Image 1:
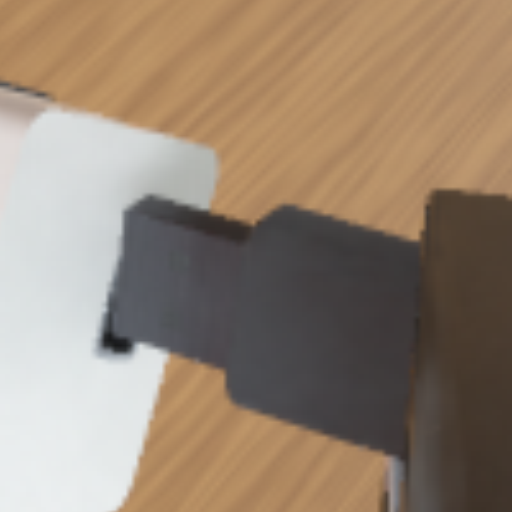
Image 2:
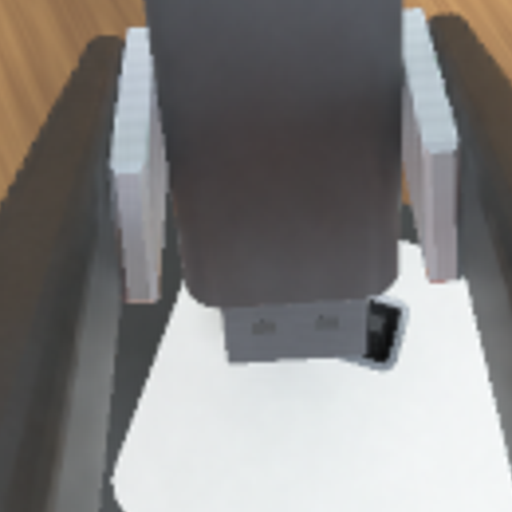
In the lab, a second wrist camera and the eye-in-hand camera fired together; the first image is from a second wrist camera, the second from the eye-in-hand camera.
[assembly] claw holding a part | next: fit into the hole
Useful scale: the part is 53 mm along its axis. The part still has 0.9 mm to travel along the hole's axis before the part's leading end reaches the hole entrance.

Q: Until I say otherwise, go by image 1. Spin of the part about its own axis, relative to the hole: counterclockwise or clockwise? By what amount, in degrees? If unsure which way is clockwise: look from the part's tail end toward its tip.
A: 22° counterclockwise
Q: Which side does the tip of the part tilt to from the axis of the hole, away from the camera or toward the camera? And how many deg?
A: 11° toward
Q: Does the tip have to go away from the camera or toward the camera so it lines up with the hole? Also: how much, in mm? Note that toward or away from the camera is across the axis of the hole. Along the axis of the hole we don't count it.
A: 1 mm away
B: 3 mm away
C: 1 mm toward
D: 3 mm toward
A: B
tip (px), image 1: [129, 263]
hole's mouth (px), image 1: [133, 283]
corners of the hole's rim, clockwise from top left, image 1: [136, 211], [169, 217], [130, 353], [97, 350]
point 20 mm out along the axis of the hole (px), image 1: [322, 348]
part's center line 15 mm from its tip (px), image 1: [286, 312]
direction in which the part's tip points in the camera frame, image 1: [-0.91, -0.25, 0.32]
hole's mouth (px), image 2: [326, 316]
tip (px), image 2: [296, 337]
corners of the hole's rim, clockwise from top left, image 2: [267, 269], [403, 308], [387, 365], [249, 323]
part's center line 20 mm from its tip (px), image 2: [287, 200]
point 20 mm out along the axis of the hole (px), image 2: [305, 223]
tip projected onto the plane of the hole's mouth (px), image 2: [297, 340]
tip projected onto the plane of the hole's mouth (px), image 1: [121, 260]
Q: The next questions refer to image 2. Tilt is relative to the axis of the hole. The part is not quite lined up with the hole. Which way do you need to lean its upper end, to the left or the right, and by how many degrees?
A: To the left, 6°
